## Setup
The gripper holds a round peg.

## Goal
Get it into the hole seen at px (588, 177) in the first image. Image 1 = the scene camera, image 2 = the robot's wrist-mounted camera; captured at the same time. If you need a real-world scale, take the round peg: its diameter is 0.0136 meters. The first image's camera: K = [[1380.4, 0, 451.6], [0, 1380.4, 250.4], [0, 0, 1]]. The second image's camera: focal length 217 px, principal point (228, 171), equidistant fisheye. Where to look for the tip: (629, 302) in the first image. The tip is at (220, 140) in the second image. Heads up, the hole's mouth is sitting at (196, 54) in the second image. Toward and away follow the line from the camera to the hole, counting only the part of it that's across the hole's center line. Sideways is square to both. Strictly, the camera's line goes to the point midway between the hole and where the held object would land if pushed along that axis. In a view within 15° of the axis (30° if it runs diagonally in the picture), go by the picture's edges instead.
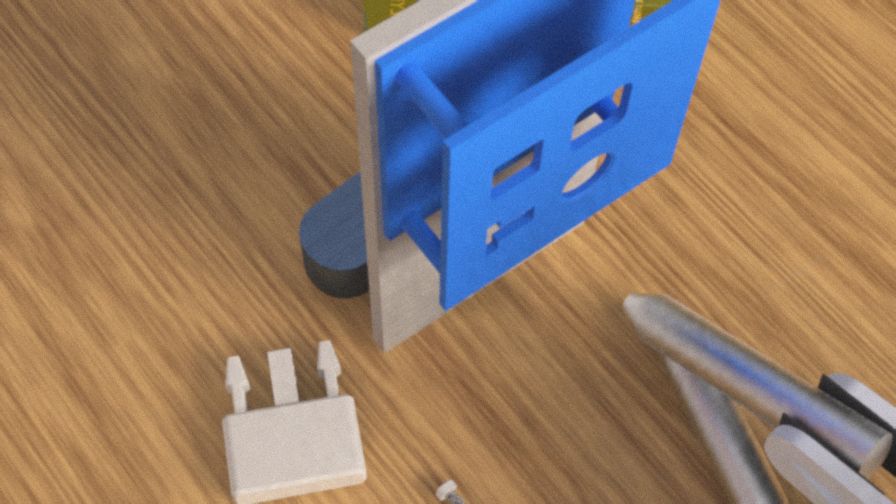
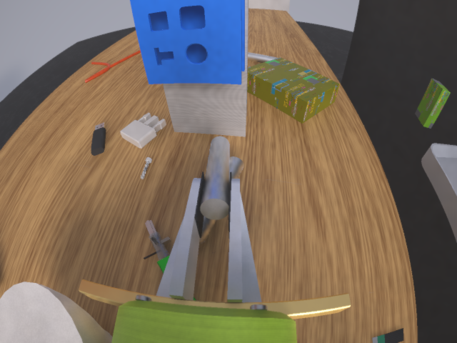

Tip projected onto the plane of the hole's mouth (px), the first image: (604, 273)
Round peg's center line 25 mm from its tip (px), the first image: (704, 349)
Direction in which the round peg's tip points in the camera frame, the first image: [-0.68, -0.46, 0.56]

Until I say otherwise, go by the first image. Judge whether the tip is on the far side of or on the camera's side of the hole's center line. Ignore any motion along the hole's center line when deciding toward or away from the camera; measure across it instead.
Far side

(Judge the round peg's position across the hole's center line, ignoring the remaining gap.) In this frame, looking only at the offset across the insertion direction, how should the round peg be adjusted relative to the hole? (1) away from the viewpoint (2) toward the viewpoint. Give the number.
2
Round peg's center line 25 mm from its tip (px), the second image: (219, 156)
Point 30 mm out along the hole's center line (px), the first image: (676, 275)

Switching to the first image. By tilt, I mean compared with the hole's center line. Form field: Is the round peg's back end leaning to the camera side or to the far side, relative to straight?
The back end leans 12.7° to the camera side.

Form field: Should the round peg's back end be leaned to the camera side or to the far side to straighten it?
The back end should be leaned 12.7° to the far side.
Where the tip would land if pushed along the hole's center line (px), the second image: (222, 131)

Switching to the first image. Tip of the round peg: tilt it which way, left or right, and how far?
15.0° to the right

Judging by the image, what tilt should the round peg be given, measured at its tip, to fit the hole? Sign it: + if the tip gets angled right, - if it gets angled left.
15.0°
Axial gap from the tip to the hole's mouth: 10.4 mm
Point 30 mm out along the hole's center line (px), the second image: (180, 74)

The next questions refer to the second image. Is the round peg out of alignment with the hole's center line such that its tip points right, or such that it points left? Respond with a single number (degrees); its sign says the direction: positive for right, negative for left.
-1.0

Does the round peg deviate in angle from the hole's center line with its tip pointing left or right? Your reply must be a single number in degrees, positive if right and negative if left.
-1.0

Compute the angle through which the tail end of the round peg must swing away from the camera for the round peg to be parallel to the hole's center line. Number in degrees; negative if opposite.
19.5

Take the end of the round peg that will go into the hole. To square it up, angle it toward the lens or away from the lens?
Toward the lens
